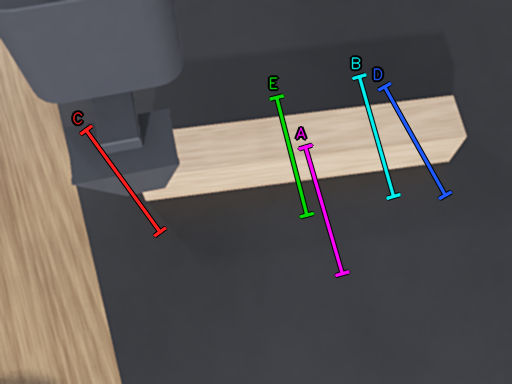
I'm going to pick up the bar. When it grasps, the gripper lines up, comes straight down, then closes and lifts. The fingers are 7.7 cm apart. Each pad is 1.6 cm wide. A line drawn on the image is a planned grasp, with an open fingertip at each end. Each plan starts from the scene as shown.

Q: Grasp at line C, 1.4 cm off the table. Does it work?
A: No

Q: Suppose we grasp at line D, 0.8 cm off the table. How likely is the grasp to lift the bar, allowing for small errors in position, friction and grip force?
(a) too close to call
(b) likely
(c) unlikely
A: b

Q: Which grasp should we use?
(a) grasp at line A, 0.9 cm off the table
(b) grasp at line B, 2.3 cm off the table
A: (b)
